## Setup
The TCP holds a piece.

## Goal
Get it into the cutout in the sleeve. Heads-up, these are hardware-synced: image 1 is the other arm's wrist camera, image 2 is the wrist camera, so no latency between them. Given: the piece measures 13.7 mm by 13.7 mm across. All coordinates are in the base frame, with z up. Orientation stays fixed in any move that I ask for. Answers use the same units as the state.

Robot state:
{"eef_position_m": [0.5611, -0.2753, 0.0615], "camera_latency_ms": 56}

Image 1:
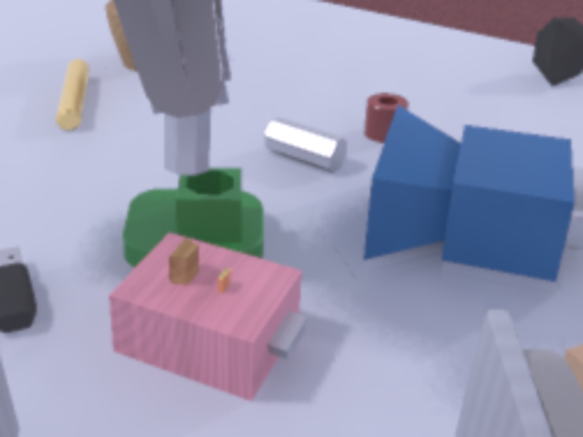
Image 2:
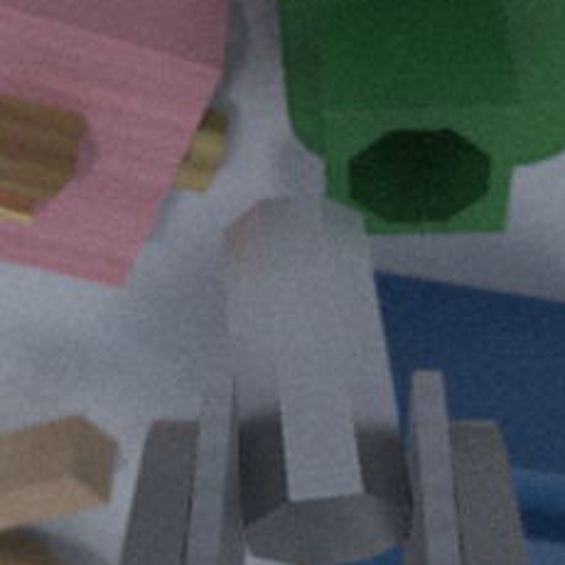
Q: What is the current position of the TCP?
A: [0.5611, -0.2753, 0.0615]

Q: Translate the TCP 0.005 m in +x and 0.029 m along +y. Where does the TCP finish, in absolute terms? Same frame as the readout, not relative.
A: [0.5661, -0.2463, 0.0615]

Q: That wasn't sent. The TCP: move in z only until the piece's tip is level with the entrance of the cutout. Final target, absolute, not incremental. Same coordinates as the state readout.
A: [0.5611, -0.2753, 0.0480]
